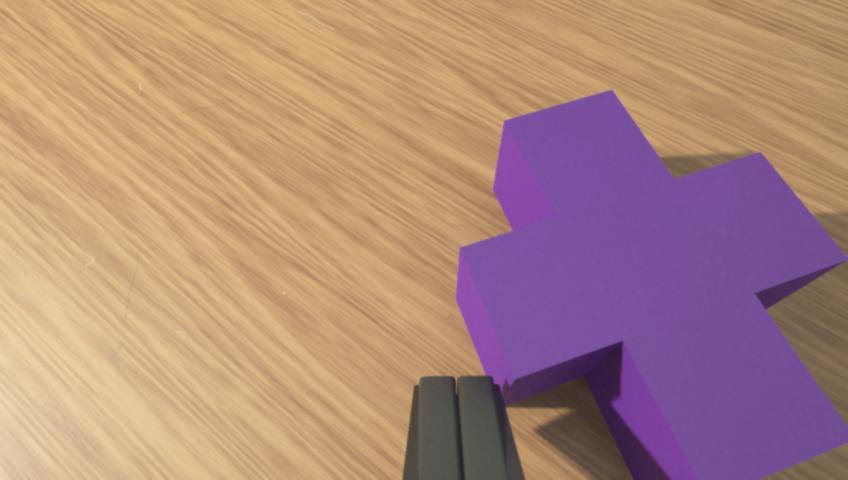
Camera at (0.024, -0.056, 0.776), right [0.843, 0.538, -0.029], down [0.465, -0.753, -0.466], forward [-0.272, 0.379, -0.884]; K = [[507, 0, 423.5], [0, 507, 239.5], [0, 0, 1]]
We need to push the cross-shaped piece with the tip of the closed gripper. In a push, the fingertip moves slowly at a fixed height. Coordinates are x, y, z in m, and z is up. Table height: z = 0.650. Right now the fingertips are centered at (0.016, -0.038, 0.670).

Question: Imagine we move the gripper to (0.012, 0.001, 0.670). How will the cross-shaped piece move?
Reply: It slides, and turns clockwise by about 25° (seen from above).

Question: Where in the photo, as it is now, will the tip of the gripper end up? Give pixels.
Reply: (528, 243)

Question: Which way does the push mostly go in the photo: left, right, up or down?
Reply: up

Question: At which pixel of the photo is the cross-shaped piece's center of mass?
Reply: (627, 281)
